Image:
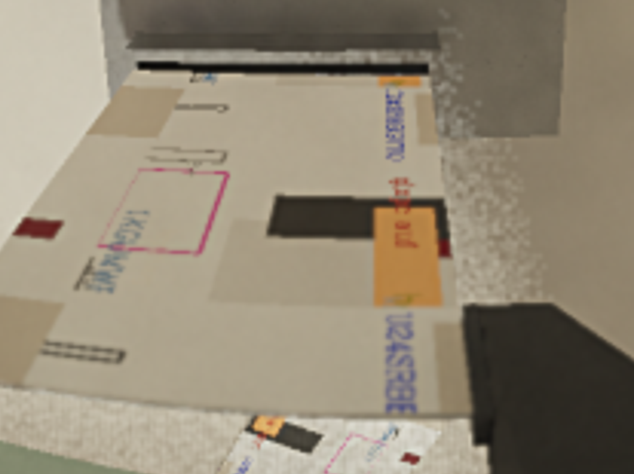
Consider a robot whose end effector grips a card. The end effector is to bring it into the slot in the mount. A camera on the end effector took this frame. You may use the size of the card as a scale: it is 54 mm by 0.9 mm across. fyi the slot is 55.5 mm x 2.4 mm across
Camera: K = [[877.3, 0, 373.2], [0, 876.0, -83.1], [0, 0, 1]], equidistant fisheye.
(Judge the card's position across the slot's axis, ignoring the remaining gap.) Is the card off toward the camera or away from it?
toward
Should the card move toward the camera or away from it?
away
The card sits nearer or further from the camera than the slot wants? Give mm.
Nearer, 1 mm.
